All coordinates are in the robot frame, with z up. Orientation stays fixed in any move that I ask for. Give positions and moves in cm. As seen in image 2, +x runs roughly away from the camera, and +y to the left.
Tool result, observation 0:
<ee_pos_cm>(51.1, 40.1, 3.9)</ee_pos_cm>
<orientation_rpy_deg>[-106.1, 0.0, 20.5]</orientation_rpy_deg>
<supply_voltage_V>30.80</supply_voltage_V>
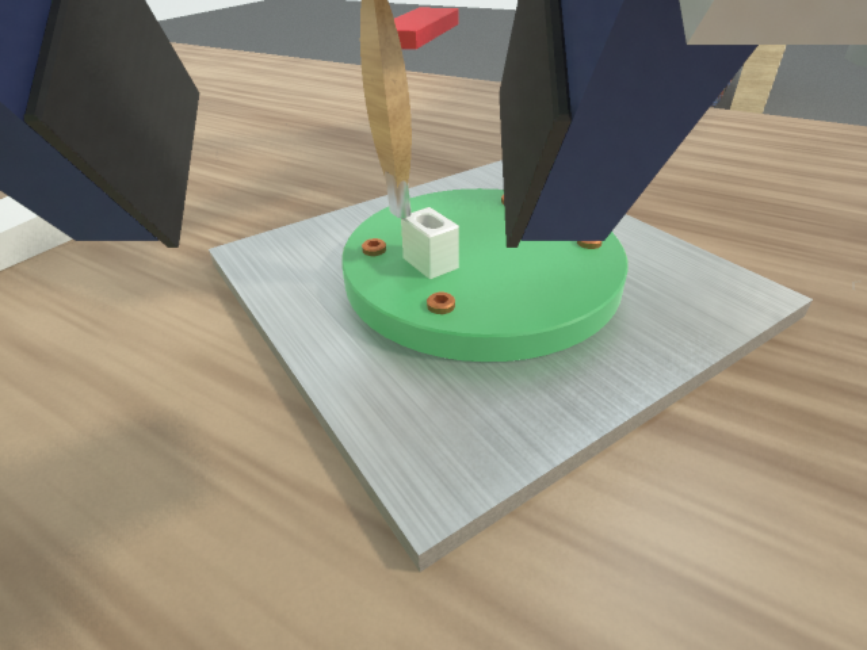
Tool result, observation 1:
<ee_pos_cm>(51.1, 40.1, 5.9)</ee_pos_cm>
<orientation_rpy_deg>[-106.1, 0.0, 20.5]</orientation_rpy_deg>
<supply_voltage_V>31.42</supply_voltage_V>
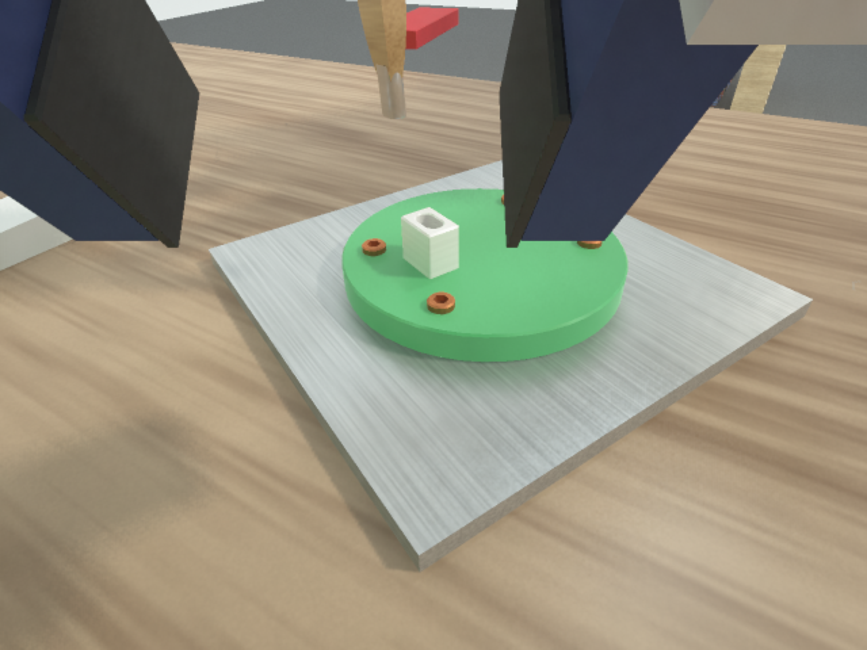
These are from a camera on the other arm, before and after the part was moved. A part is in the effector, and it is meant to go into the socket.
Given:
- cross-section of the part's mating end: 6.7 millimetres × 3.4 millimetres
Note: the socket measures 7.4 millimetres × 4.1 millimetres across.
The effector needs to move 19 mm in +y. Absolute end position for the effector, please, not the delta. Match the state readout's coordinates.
(51.1, 42.0, 5.9)

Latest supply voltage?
31.42 V

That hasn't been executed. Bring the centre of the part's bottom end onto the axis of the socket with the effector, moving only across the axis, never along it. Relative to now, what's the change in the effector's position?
(-0.3, -0.6, 0.0)
